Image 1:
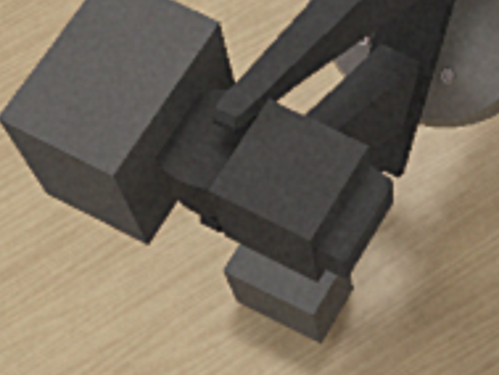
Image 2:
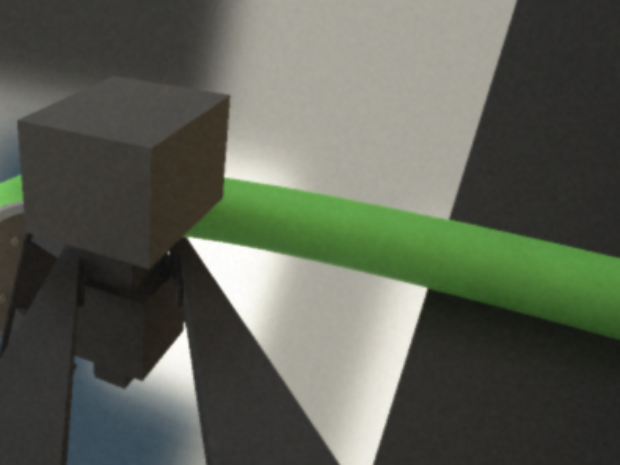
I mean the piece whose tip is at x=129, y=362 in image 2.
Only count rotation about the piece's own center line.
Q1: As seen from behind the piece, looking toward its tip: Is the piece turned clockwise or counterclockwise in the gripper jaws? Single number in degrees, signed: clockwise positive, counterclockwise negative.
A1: 31
